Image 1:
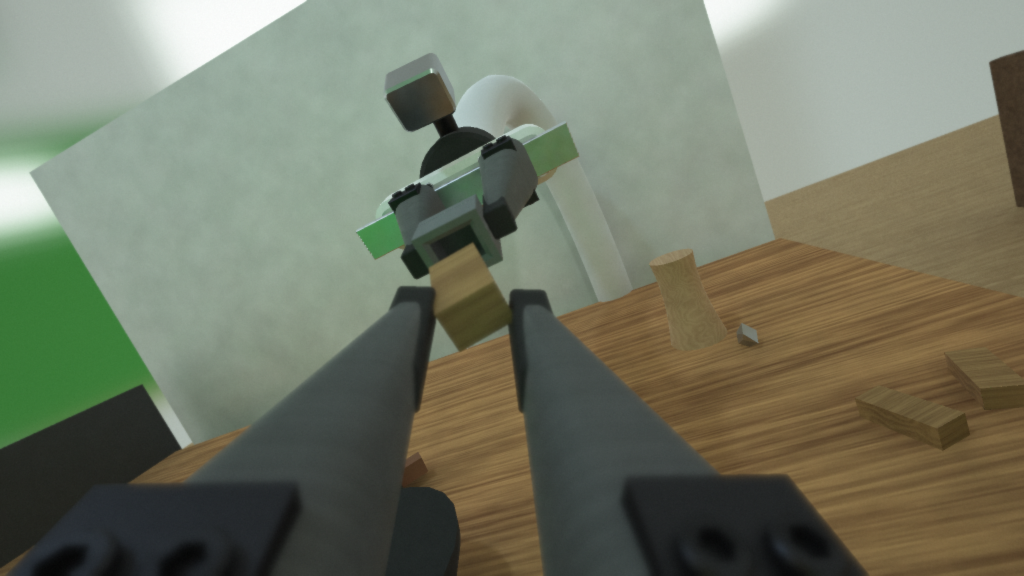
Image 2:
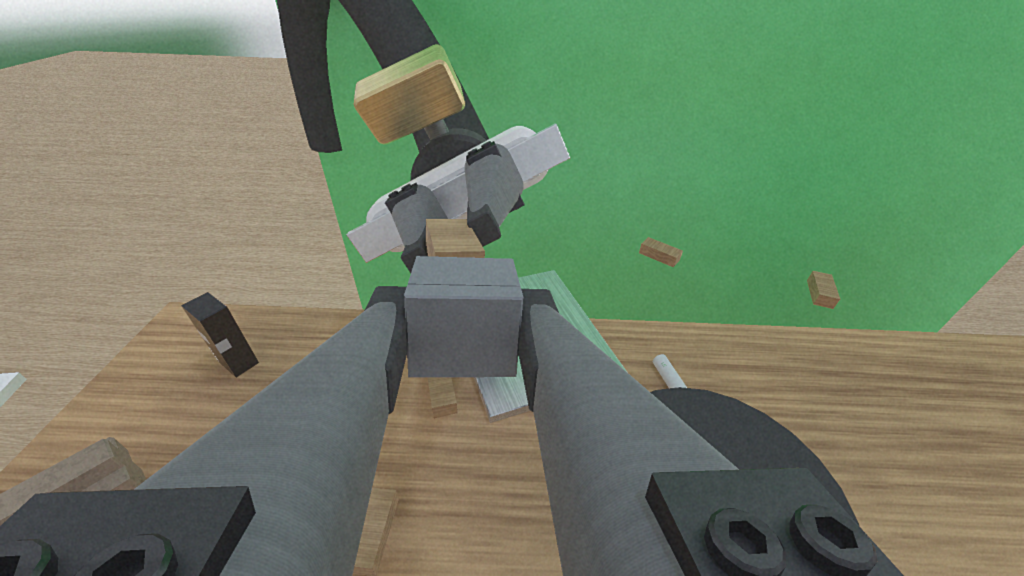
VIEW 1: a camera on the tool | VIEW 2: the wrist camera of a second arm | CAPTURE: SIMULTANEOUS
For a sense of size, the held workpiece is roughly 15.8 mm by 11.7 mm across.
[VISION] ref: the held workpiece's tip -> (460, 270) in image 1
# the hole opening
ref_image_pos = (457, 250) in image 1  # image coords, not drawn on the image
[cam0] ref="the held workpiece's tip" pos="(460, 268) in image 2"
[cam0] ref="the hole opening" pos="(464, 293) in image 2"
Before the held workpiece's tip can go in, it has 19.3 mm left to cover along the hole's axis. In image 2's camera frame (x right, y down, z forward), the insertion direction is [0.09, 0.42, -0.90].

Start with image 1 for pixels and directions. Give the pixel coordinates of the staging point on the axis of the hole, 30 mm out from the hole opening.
(453, 285)

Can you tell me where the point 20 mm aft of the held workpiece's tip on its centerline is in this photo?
(467, 292)

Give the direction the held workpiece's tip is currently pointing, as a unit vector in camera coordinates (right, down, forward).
[-0.22, -0.34, 0.91]

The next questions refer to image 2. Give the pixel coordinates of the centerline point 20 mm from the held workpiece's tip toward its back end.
(451, 247)

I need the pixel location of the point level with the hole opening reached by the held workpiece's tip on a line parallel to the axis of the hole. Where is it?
(458, 295)

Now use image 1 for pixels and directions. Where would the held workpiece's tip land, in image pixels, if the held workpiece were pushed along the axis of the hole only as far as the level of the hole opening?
(462, 249)

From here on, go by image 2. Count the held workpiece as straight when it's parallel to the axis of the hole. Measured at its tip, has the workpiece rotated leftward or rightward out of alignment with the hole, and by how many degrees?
Rightward, 10°

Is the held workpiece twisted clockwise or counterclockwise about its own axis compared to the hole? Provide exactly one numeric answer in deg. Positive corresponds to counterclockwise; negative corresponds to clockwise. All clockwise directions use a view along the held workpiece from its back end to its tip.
1

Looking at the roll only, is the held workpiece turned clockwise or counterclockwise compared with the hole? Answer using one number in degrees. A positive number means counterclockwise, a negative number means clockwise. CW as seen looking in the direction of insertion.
1

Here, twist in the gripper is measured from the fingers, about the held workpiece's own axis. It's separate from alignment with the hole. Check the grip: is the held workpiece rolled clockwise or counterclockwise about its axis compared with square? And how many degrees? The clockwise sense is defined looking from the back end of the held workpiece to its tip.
31° counterclockwise

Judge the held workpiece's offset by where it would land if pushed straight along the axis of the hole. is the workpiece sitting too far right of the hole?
no

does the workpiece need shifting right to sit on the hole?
yes

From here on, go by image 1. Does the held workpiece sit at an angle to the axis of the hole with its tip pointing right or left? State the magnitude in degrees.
8° left
